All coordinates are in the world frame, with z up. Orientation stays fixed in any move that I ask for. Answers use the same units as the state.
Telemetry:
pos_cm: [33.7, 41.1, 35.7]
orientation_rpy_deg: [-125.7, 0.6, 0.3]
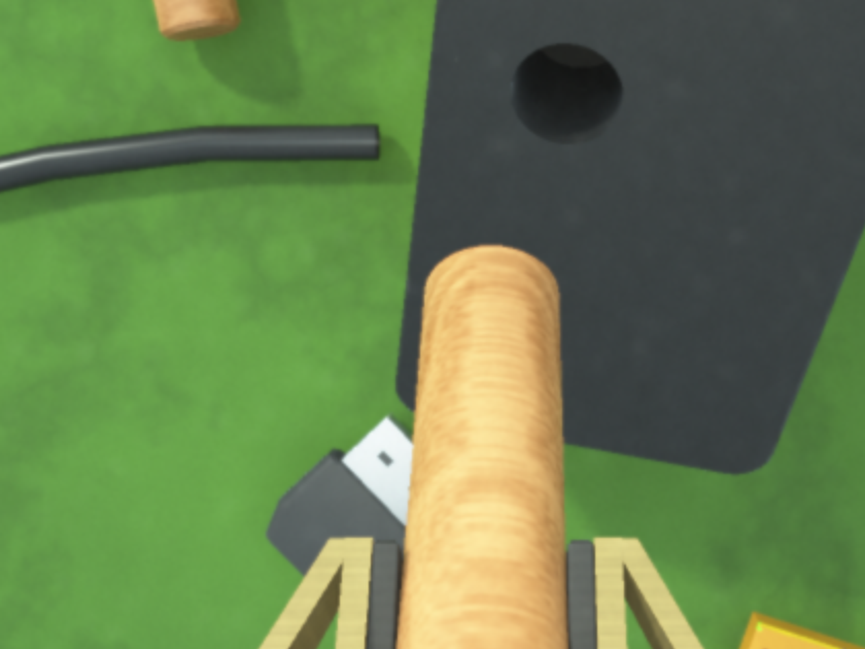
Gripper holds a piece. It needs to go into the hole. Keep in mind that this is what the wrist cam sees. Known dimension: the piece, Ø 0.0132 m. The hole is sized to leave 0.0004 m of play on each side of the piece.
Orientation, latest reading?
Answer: [-125.7, 0.6, 0.3]

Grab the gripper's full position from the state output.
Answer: [33.7, 41.1, 35.7]
